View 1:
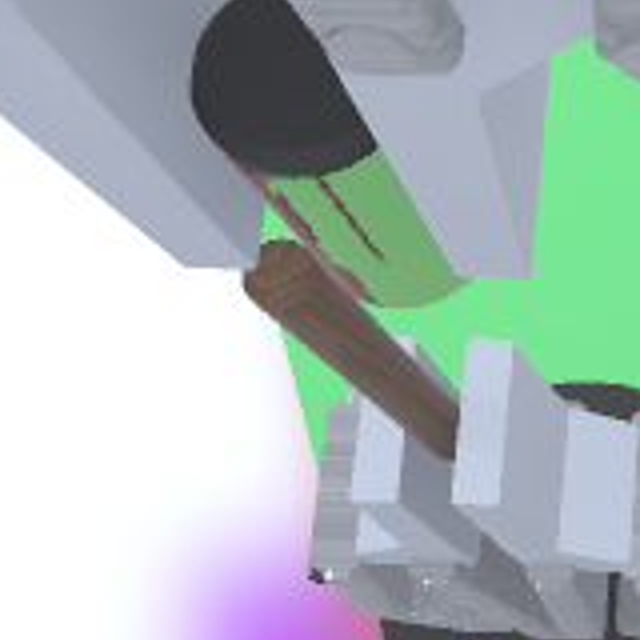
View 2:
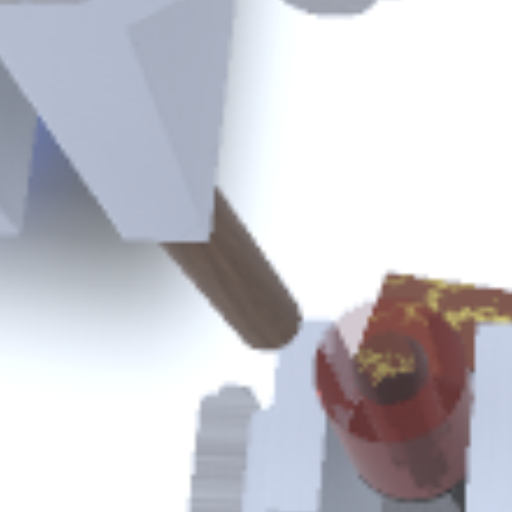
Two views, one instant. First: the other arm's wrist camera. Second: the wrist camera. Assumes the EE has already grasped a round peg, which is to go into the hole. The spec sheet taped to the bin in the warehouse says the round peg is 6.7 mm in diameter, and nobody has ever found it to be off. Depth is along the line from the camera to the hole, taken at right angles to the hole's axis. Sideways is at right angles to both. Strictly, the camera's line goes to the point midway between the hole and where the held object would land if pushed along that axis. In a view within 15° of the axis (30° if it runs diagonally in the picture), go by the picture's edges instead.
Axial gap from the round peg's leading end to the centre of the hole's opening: 3.3 mm
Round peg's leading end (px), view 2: (268, 319)
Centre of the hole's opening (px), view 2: (389, 368)

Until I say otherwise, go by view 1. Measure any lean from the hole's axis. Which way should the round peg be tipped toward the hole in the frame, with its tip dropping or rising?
rising
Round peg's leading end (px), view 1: (279, 274)
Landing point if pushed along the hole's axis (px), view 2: (274, 330)
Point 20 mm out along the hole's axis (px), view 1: (464, 306)
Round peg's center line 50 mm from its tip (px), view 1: (418, 405)
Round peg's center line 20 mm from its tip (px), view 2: (221, 258)
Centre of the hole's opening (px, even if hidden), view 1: (408, 225)
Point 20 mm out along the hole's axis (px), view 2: (365, 301)
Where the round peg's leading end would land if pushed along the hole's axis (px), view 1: (265, 260)

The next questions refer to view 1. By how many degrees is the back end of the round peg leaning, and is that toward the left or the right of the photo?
2°, toward the left.

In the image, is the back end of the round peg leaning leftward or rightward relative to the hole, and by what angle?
Leftward, 2°

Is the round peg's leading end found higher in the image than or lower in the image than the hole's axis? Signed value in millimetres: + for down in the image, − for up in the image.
+3.1

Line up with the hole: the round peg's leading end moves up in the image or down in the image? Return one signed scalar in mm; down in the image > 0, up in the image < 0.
-3.1

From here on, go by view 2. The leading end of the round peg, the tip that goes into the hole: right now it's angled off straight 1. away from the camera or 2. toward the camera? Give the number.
1

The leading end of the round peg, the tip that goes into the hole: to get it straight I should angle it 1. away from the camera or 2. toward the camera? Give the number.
2

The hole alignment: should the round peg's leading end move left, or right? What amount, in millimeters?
Right, 9.1 mm

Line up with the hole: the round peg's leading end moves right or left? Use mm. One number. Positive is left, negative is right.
-9.1

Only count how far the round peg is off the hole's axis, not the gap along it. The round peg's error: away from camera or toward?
Away from the camera.
